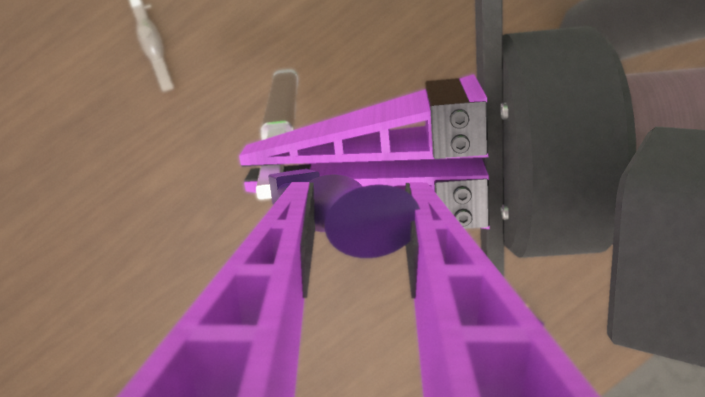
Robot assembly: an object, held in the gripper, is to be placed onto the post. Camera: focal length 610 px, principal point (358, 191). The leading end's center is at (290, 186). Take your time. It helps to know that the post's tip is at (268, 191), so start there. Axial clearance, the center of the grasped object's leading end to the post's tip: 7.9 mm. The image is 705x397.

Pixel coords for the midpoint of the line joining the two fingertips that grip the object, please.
(359, 206)

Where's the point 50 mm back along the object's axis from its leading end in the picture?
(330, 203)

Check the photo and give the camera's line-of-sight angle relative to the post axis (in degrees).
23°

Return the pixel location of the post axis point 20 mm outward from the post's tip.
(264, 219)

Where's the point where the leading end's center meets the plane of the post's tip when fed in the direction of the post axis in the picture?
(290, 177)

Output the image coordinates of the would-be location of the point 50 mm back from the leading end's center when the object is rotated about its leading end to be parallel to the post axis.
(284, 272)

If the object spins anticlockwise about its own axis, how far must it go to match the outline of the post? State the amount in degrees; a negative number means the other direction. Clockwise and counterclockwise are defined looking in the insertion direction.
2

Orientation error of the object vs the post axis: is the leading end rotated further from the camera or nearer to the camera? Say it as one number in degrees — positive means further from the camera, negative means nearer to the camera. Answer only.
20

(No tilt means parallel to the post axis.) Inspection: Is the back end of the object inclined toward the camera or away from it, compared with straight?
The back end is inclined 20° toward the camera.

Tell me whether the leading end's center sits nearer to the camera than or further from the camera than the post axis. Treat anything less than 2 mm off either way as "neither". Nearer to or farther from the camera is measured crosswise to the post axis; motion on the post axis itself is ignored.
nearer

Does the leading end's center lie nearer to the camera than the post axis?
yes

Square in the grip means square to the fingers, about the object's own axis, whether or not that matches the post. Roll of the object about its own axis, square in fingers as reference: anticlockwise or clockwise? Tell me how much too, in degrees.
anticlockwise, 7°

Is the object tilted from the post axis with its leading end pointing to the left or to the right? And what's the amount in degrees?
left, 10°
